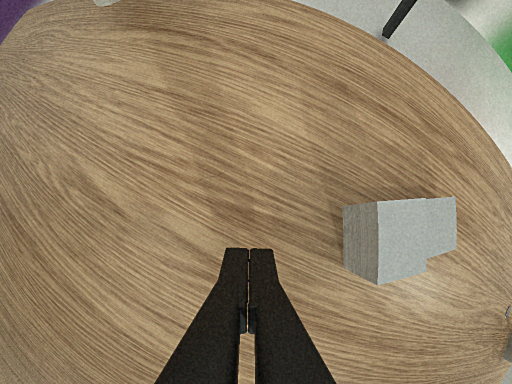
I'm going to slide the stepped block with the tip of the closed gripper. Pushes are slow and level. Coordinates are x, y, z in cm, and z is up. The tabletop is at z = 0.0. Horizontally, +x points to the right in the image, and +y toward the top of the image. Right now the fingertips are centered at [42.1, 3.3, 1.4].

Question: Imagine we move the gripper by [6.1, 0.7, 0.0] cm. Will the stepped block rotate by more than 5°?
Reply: No.

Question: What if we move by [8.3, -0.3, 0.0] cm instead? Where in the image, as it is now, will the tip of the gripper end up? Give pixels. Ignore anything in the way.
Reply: [395, 255]

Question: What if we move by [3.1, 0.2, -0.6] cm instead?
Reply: [308, 252]

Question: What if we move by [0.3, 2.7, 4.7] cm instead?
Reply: [258, 194]
